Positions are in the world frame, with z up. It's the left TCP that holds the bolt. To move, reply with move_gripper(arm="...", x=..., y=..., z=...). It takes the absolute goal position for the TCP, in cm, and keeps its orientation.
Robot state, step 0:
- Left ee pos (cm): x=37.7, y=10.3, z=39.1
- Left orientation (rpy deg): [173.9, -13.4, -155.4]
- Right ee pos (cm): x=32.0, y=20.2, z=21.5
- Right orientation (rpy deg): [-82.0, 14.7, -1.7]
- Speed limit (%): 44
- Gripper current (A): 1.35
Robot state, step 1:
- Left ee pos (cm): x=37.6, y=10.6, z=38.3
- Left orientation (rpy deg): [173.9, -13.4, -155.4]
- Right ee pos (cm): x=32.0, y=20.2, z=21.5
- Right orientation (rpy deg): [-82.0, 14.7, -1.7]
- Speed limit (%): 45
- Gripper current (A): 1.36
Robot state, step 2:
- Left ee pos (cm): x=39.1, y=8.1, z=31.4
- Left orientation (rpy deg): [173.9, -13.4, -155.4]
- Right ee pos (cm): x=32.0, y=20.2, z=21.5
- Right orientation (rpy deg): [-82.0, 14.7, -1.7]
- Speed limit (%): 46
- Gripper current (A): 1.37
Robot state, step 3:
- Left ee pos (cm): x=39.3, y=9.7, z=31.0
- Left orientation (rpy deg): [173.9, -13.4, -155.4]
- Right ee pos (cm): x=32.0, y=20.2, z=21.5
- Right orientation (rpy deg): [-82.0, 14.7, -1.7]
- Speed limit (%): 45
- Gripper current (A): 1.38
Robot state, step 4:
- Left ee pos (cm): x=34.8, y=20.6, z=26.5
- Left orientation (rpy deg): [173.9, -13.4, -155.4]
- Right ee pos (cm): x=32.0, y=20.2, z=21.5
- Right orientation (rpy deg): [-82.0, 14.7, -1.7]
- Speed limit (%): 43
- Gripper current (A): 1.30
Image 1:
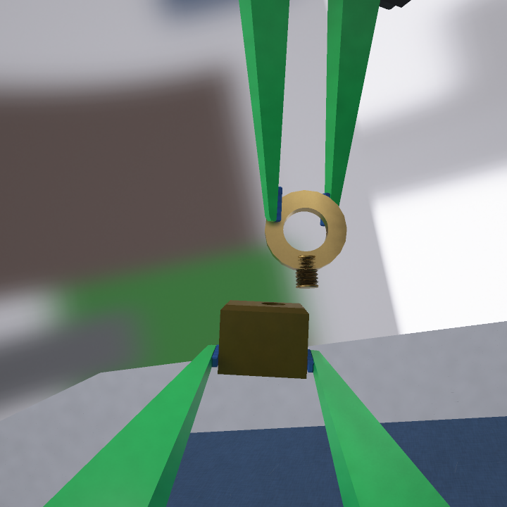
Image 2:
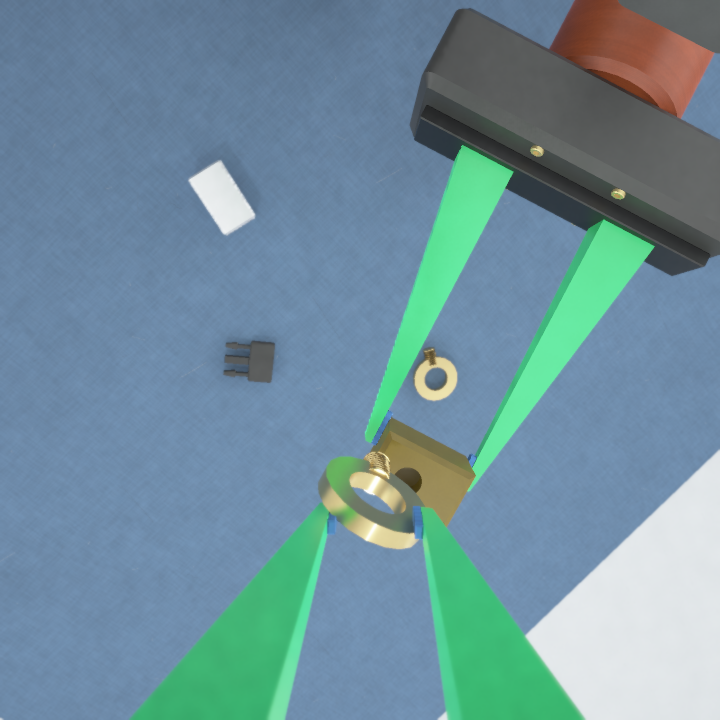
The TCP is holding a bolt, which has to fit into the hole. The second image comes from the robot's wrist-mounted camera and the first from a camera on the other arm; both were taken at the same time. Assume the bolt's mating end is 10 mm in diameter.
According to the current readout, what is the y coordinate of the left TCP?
20.6
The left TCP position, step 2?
x=39.1, y=8.1, z=31.4
